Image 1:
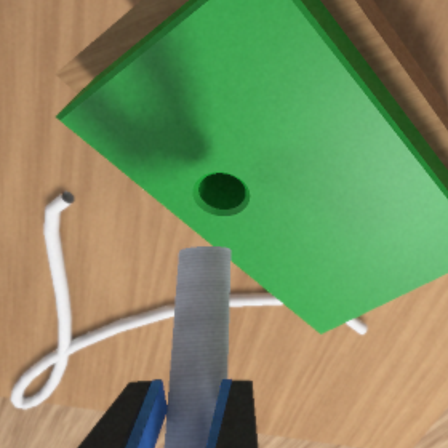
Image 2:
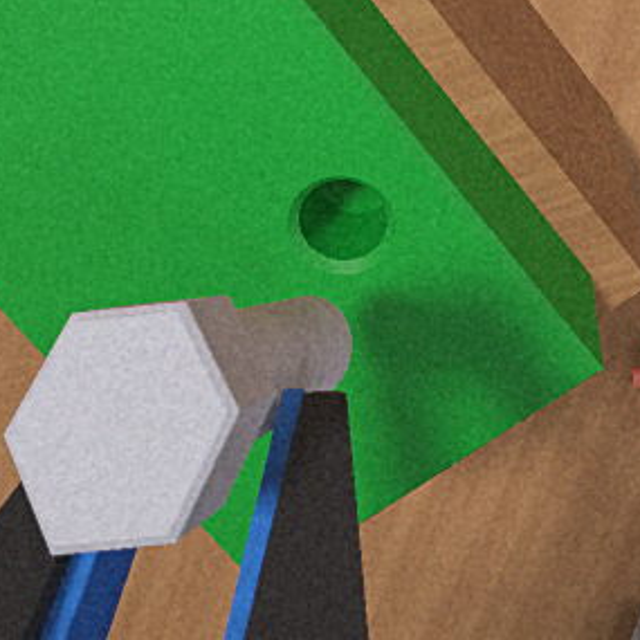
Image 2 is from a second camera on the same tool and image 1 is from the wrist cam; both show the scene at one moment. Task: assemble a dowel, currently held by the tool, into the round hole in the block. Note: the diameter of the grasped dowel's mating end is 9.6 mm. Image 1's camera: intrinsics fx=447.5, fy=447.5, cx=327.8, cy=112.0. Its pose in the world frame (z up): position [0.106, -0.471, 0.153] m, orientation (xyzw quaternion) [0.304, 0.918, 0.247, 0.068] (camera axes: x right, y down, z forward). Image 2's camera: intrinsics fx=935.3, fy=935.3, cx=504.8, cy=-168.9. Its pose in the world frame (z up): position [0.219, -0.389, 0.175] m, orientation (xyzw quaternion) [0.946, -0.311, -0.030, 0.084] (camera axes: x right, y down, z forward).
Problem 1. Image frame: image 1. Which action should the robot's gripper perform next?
Tilt the dowel's back end 13 degrees left and 32 degrees to the near side, pivoting on its leading end. Shift the dowel 1.8 mm to the far side. Then slide it straight in.
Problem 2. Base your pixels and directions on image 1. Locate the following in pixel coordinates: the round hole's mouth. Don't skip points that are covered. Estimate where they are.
(221, 194)
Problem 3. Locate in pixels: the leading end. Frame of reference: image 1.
(205, 251)
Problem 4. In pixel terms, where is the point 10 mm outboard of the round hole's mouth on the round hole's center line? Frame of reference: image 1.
(212, 226)
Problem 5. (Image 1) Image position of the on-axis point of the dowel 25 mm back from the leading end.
(197, 406)
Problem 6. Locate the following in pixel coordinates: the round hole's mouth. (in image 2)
(341, 225)
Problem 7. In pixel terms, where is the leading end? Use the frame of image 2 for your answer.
(304, 348)
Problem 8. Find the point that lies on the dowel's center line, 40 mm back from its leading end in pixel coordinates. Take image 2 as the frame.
(143, 414)
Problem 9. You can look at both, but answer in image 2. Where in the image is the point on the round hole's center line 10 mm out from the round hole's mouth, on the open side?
(325, 279)
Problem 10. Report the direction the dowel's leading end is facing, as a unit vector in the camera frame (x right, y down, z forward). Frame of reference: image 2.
[0.06, 0.40, 0.91]
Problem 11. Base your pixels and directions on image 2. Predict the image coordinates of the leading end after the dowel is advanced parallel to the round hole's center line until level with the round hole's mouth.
(337, 238)
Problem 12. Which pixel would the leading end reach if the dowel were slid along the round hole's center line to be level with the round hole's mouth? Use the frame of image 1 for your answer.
(222, 189)
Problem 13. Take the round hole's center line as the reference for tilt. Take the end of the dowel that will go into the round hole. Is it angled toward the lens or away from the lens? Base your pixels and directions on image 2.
Away from the lens
